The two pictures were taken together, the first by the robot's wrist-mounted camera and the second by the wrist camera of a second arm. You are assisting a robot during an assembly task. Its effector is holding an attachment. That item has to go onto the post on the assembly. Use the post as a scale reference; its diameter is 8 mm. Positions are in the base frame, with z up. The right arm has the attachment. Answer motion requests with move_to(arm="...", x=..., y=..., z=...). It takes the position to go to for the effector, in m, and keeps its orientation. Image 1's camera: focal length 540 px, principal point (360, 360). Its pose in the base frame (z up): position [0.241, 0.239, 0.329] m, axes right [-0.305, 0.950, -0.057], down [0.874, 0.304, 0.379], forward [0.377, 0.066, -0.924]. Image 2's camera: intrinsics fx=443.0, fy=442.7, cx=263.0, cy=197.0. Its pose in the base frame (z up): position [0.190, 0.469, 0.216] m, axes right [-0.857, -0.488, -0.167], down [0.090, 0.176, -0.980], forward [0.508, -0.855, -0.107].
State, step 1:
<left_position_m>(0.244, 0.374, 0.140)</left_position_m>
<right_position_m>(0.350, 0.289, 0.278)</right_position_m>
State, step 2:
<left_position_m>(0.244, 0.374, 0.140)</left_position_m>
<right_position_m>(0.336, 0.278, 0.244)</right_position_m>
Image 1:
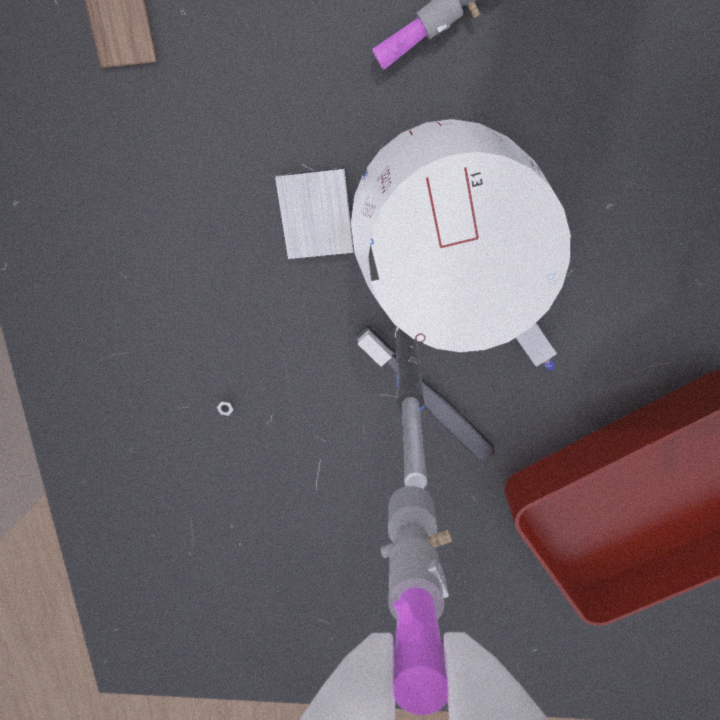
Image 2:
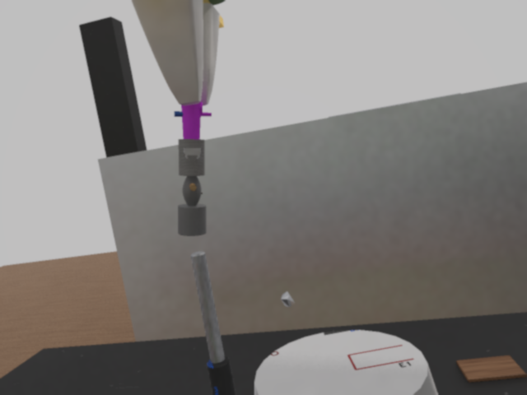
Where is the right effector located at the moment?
(0.336, 0.278, 0.244)
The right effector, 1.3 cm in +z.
move_to(arm="right", x=0.336, y=0.278, z=0.257)
